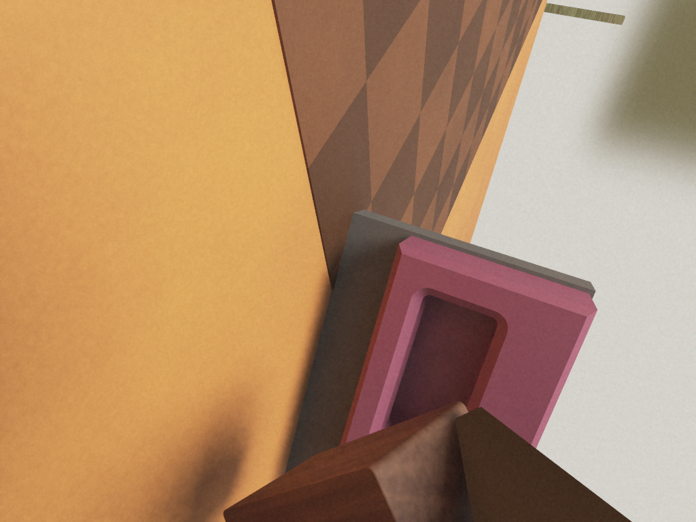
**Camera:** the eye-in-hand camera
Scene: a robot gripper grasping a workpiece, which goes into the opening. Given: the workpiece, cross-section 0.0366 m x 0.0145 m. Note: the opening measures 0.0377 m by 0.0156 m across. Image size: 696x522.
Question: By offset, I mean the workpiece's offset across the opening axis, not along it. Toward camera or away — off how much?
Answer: 3.1 mm away from the camera.
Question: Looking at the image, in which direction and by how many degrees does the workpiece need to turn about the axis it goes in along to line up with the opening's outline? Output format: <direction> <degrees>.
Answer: counterclockwise 38.7
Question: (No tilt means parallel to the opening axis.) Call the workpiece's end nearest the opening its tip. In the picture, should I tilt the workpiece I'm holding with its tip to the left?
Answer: Yes
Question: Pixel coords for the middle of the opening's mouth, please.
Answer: (431, 389)
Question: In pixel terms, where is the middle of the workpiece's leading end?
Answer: (397, 474)
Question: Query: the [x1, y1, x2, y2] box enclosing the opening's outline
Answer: [374, 295, 499, 478]
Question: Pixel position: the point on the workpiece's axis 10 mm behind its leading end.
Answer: (357, 506)
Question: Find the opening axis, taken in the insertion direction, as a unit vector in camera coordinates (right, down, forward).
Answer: [0.35, -0.19, 0.92]
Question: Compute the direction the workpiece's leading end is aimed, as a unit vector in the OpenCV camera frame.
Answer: [0.66, -0.12, 0.74]
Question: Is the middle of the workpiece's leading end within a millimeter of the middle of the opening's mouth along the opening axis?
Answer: No
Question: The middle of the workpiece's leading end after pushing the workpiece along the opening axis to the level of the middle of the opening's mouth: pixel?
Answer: (427, 401)
